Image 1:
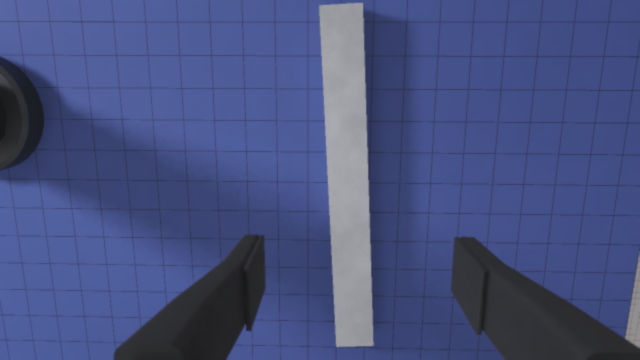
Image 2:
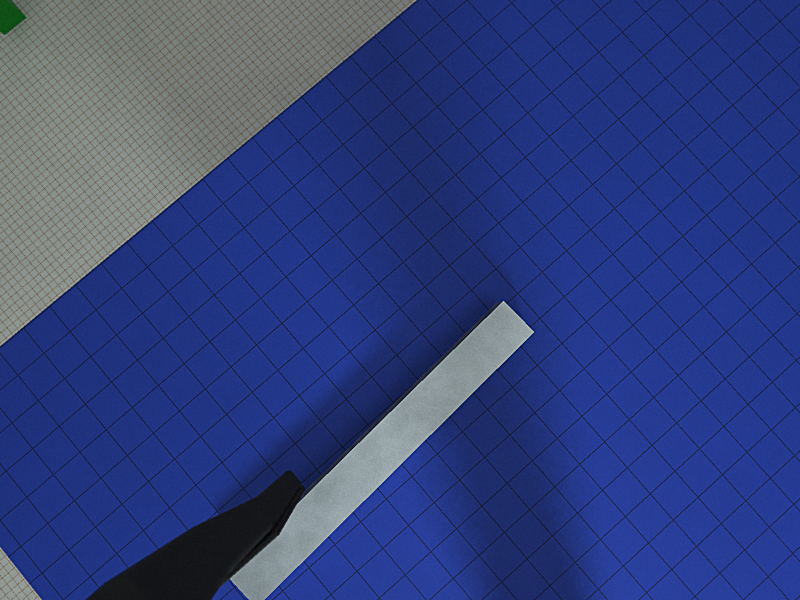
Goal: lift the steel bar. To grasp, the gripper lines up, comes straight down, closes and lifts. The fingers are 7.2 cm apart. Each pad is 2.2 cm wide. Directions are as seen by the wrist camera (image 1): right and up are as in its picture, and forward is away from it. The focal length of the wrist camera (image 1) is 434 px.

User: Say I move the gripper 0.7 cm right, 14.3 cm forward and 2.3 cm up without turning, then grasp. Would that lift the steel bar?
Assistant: No.
